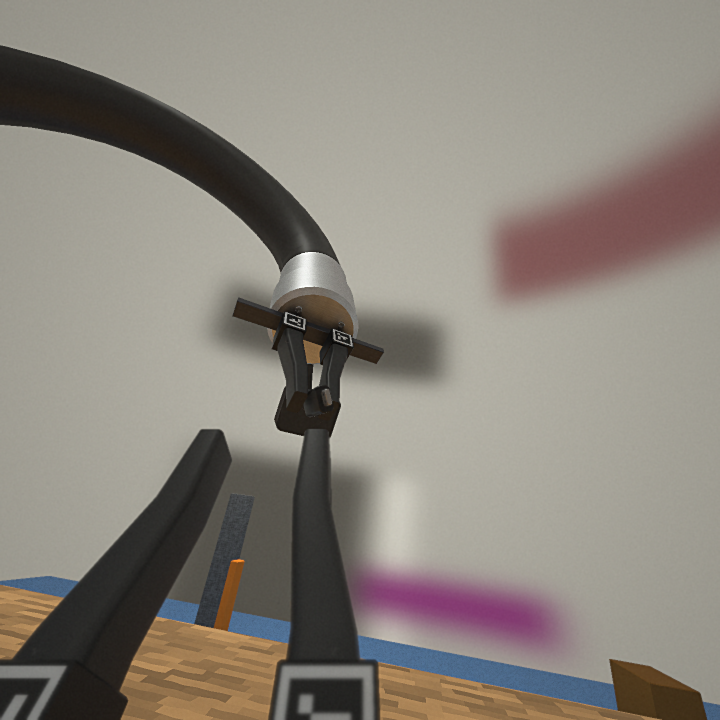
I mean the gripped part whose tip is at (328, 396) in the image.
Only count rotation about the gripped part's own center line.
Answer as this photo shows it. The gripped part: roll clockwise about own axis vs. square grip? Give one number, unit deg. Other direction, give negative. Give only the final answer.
-27
